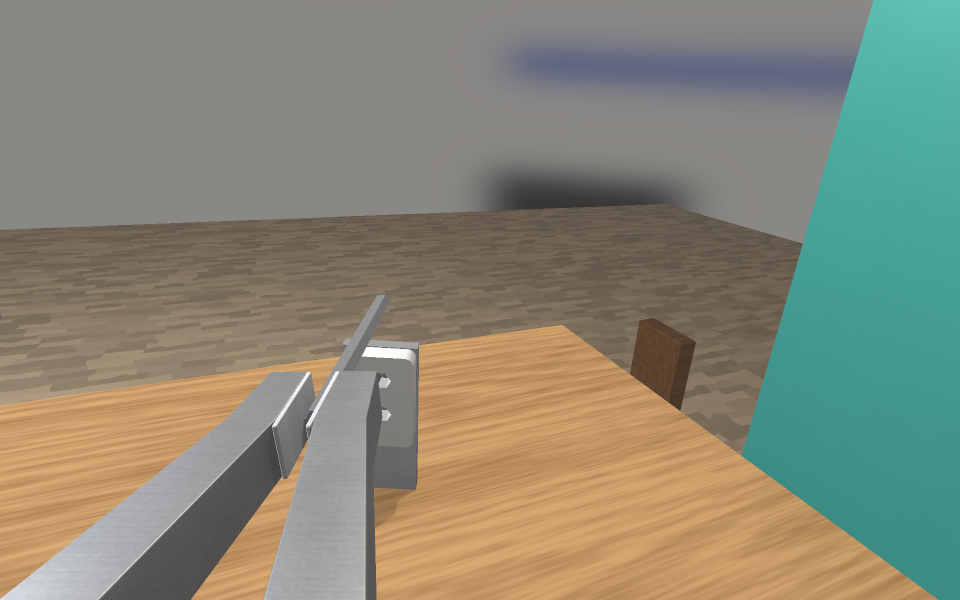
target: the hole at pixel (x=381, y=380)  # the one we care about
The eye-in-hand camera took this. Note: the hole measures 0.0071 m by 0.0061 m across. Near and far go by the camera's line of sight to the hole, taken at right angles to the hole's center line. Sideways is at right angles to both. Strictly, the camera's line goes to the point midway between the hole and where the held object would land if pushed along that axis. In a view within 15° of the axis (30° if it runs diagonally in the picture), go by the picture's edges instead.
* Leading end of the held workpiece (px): (382, 301)
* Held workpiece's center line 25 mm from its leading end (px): (368, 325)
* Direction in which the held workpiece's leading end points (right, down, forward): [0.02, -0.35, 0.94]
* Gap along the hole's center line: 1.3 mm
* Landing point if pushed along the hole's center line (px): (382, 299)
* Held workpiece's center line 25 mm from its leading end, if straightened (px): (368, 326)

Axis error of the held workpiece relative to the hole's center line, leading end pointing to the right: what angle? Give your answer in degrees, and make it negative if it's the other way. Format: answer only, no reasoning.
0.5

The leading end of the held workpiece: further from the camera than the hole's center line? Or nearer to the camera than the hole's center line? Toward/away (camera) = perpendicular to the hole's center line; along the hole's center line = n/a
Nearer

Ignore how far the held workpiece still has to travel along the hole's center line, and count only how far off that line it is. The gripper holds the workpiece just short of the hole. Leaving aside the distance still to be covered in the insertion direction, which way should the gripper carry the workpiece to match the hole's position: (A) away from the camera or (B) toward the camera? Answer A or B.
A

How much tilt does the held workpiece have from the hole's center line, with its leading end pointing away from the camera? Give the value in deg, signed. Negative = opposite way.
0.9
